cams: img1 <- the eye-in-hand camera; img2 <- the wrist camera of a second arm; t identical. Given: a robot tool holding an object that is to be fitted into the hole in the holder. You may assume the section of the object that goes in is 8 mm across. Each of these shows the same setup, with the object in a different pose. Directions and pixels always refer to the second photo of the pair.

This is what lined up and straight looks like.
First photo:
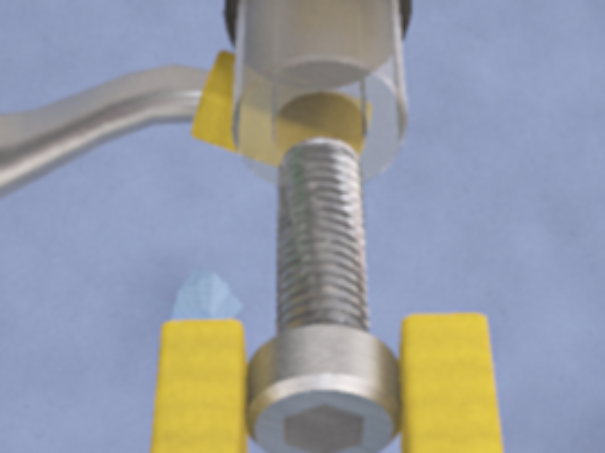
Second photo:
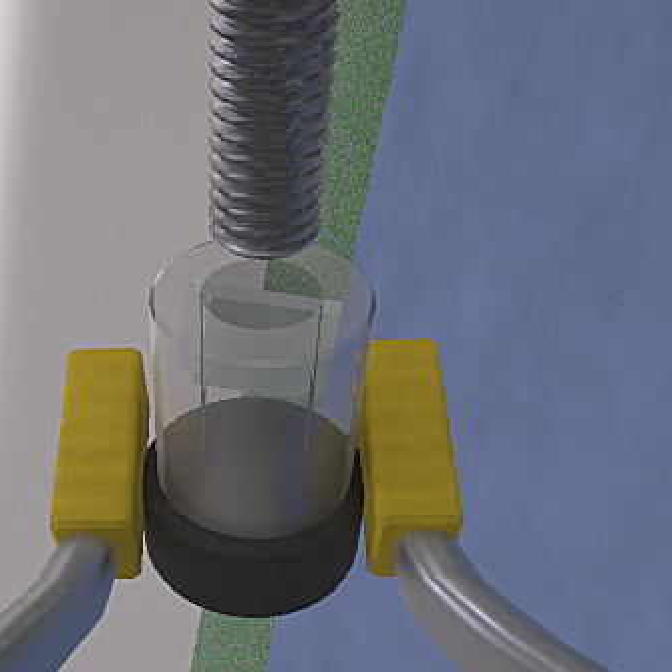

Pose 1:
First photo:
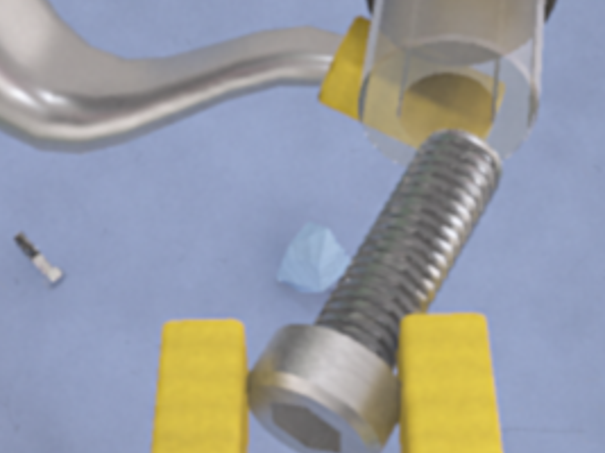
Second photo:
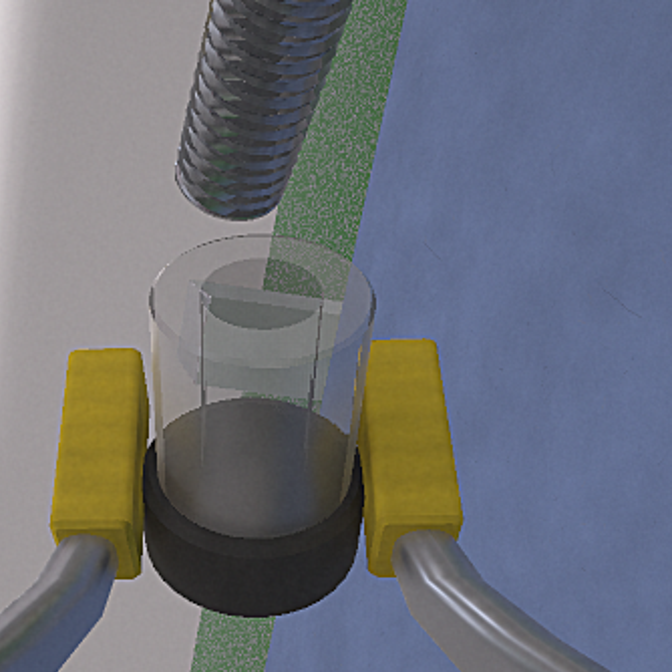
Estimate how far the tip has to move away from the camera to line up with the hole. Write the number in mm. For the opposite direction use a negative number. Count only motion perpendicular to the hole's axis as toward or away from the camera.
-1.1
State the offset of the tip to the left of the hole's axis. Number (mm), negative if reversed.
2.6
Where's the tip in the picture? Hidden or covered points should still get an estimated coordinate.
(229, 180)
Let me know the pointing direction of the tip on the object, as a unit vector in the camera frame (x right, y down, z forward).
[-0.14, 0.45, 0.88]

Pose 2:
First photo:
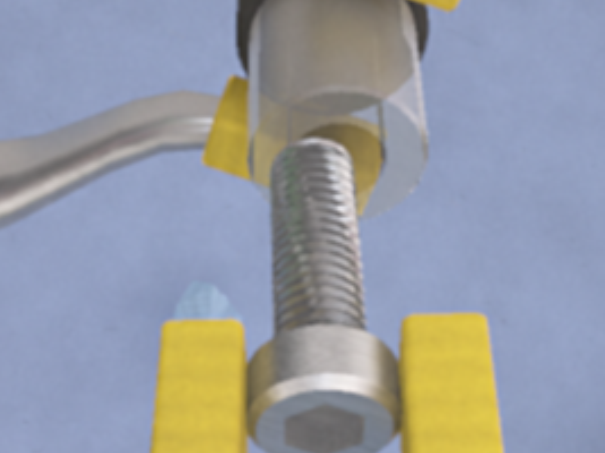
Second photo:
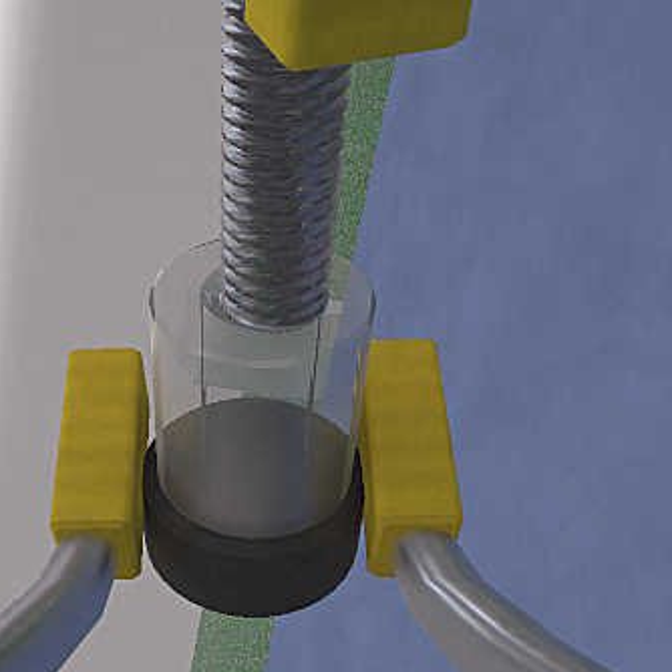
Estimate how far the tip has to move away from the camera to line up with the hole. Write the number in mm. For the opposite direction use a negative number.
2.2
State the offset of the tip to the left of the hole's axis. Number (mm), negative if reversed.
-0.9
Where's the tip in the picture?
(274, 302)
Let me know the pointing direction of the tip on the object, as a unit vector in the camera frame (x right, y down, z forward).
[0.04, 0.71, 0.70]

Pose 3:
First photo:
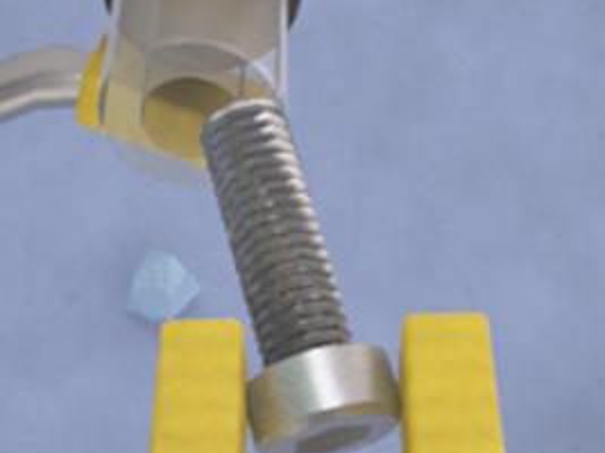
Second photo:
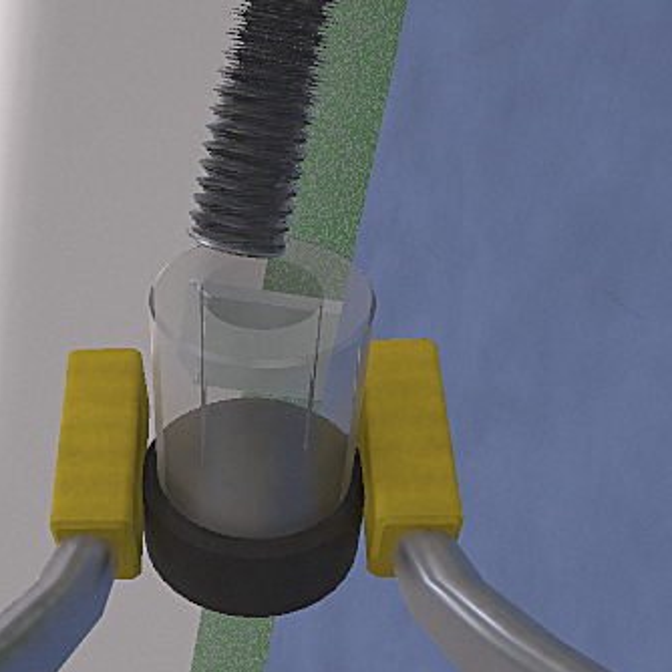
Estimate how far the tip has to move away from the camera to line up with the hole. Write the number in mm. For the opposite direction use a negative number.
-4.1
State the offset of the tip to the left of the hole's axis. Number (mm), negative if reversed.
2.1
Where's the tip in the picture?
(235, 244)
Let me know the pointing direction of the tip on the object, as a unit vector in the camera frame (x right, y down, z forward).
[-0.18, 0.88, 0.44]

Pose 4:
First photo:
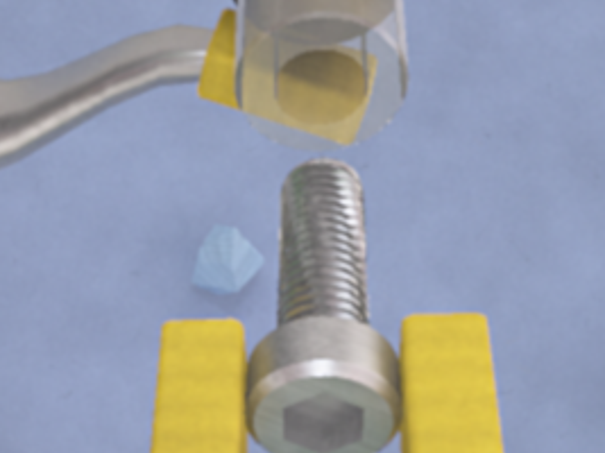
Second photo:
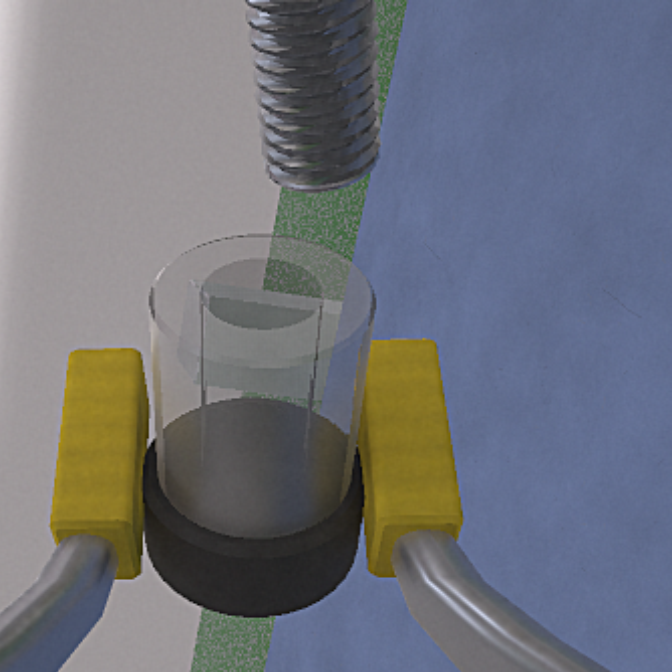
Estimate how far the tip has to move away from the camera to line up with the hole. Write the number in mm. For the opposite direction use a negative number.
-1.3
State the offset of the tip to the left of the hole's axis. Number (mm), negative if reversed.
-3.6
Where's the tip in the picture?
(321, 162)
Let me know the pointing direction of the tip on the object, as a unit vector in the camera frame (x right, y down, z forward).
[0.19, 0.66, 0.73]

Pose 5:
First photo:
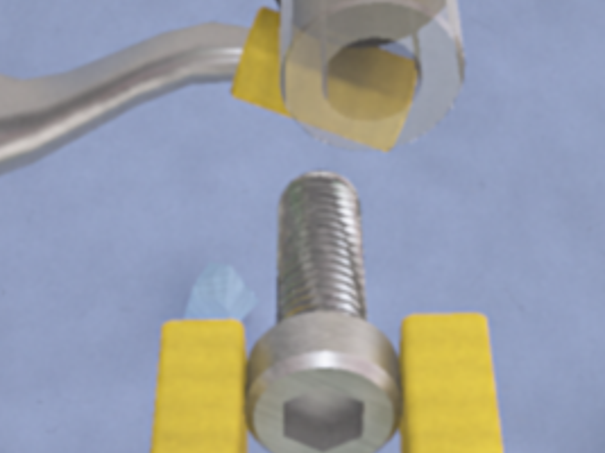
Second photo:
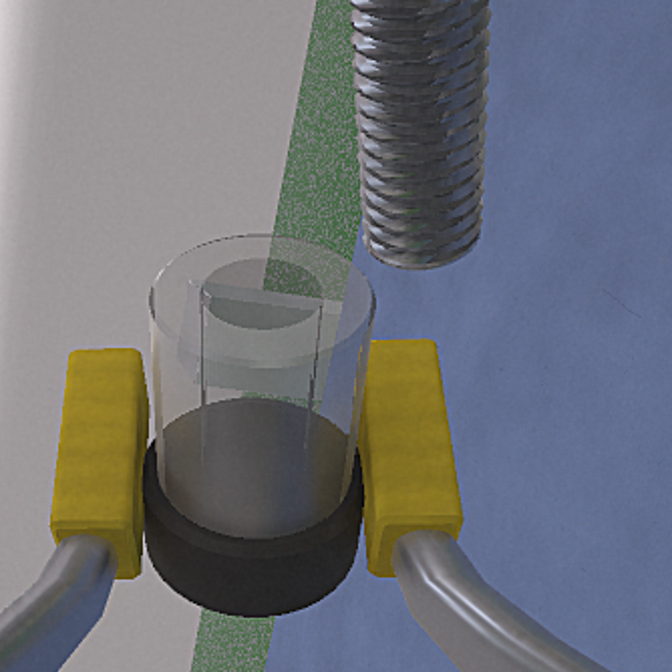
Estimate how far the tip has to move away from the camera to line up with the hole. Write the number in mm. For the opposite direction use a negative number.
0.2
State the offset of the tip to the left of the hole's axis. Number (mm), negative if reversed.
-10.8
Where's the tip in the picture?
(421, 237)
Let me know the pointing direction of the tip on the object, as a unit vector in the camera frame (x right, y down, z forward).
[0.20, 0.65, 0.73]
